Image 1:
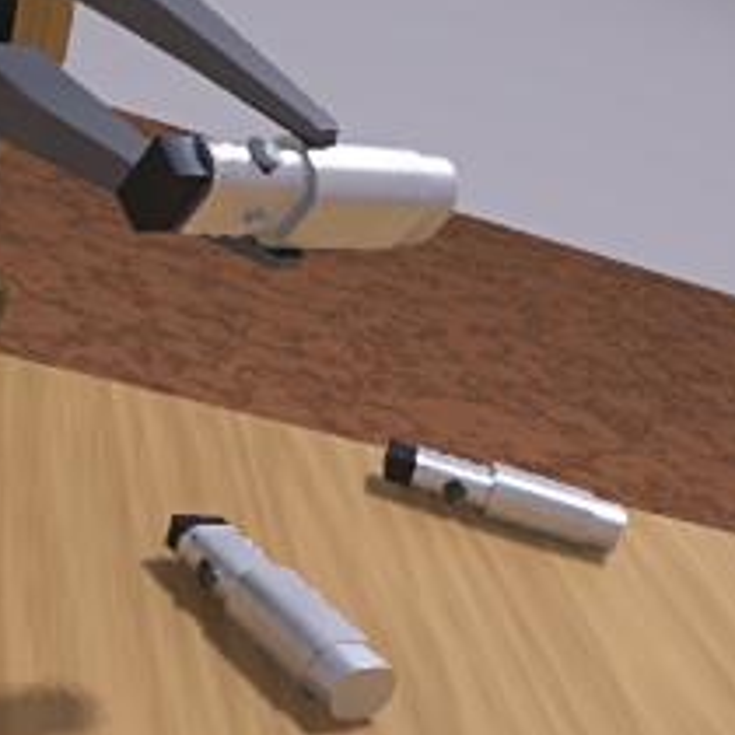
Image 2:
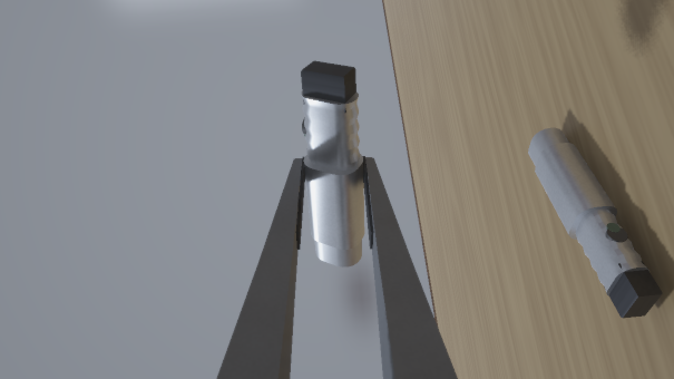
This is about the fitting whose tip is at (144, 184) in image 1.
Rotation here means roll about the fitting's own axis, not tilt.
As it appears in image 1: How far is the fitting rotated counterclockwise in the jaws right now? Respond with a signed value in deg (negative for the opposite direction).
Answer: -28

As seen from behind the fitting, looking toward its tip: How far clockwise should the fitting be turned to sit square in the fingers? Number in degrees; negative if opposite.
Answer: 28

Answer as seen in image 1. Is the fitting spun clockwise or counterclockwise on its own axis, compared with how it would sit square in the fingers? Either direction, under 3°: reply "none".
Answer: Clockwise
